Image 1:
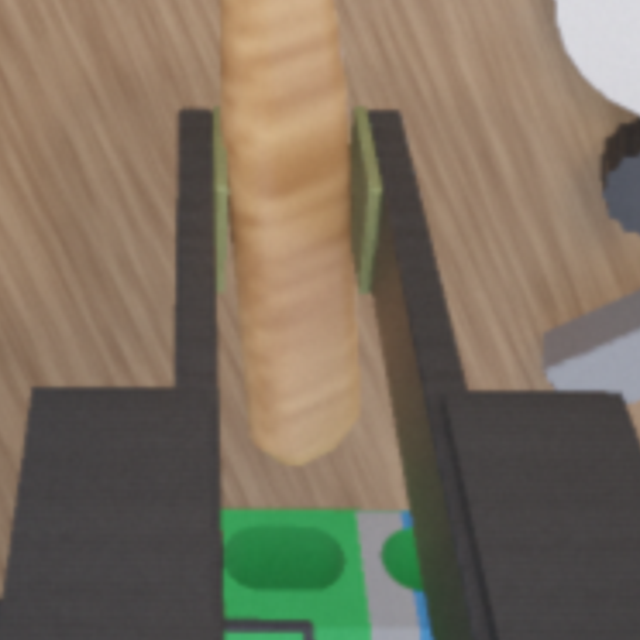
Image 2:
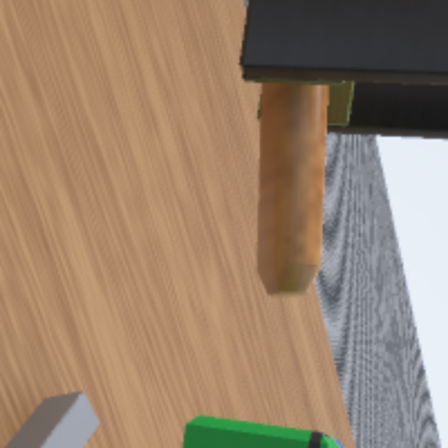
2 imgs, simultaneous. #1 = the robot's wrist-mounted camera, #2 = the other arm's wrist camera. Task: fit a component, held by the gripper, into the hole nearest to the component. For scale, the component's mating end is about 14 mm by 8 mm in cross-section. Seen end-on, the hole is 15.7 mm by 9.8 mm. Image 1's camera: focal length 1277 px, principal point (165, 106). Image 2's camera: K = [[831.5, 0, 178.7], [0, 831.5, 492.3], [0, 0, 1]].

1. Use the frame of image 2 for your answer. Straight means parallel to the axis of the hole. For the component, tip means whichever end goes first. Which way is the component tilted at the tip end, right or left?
Right
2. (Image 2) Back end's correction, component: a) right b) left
a
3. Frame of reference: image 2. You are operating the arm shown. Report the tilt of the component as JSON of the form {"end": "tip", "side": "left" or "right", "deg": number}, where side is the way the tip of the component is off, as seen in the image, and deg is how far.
{"end": "tip", "side": "right", "deg": 7}
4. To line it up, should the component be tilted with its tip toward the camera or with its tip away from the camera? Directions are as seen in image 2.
Tilt it 5° with its tip toward the camera.
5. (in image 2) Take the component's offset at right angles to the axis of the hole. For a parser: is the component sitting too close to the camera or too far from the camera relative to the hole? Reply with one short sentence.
It is too far from the camera.
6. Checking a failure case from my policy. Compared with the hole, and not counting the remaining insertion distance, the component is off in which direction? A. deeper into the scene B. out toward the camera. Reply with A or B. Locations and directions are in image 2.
A
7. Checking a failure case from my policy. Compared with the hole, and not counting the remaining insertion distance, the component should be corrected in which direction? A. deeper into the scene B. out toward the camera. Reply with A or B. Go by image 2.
B
